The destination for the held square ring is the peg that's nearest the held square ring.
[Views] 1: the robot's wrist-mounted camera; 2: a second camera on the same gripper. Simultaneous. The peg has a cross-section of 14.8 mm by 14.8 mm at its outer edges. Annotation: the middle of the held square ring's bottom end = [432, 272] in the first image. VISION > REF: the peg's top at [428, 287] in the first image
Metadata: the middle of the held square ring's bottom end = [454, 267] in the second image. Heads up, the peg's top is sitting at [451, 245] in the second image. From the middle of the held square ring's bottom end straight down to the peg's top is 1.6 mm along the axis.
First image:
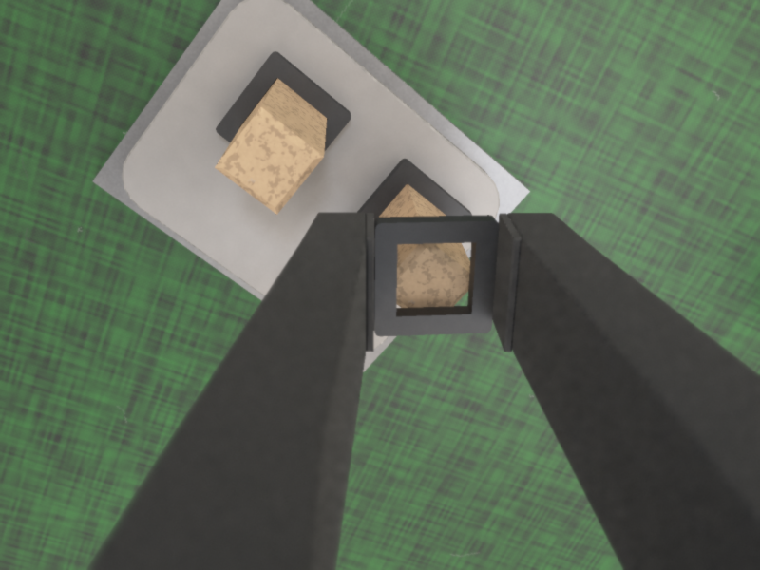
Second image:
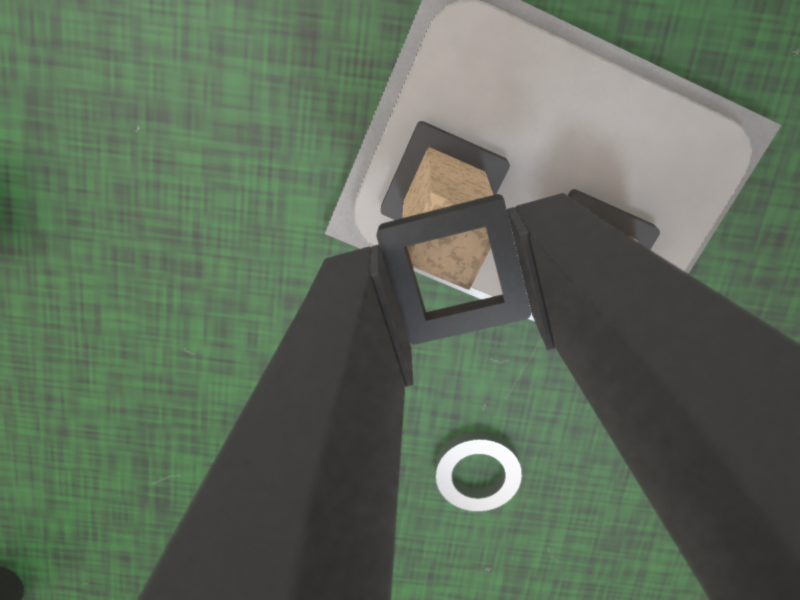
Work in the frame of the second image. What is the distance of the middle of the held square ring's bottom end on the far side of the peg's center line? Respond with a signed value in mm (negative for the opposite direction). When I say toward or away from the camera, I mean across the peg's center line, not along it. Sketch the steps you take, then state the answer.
The second image: leading end at [454, 267], peg at [451, 245]
The first image: leading end at [432, 272], peg at [428, 287]
Let g be the gap along the axis, d the offset away from the second image's camera, and s the offset to the right in the second image
s ≈ 0.2 mm
In the second image it looks 4.2 mm out along the axis: 0.32 g + 0.95 d = 4.2
In the first image it looks -2.7 mm out along the axis: 0.4 g - 0.83 d - 0.38 s = -2.7
Solving: g = 1.5 mm, d = 3.9 mm
Answer: 3.9
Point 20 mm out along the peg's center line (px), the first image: [441, 330]
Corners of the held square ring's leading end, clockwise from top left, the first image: [373, 216], [494, 214], [486, 323], [372, 327]
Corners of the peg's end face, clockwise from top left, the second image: [435, 203], [494, 229], [466, 284], [408, 260]
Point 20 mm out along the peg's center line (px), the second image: [455, 284]
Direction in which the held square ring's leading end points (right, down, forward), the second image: [0.06, -0.39, 0.92]
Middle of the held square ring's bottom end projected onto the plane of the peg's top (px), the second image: [454, 264]
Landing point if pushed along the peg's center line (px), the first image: [431, 269]
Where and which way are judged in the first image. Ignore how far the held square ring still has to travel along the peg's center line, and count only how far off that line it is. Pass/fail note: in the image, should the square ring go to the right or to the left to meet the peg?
To the left
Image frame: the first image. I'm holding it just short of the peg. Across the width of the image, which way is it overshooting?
To the right.
